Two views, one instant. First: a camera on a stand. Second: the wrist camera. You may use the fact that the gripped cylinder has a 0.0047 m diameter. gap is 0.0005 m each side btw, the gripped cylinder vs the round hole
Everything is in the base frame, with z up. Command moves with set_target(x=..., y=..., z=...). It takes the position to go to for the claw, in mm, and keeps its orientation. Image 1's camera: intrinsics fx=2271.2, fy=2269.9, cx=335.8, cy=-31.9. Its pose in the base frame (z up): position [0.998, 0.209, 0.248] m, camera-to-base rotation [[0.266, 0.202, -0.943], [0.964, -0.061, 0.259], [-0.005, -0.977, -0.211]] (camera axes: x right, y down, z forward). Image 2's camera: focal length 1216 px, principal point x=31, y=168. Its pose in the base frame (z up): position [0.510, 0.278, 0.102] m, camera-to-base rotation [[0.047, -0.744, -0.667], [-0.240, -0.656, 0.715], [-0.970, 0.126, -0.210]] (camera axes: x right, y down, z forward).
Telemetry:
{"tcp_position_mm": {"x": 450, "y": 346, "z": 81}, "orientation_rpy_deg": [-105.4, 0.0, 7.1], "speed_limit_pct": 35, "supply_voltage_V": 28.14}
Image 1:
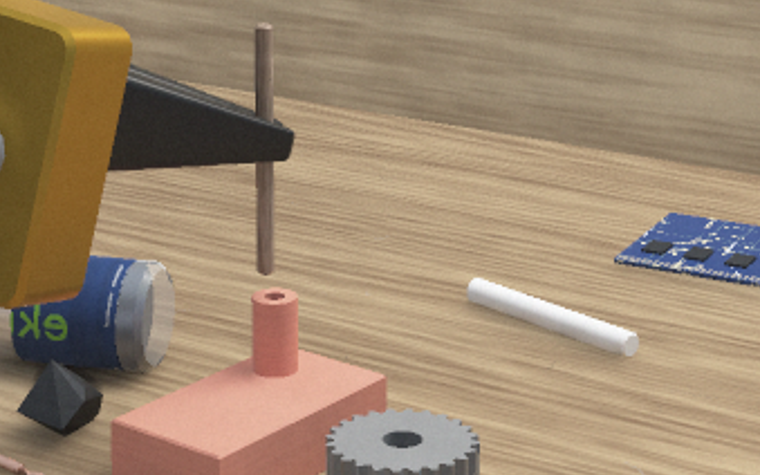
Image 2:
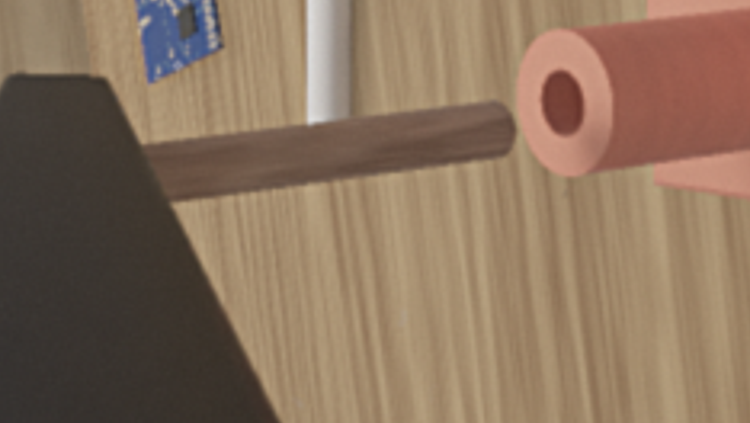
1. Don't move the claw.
set_target(x=450, y=346, z=81)
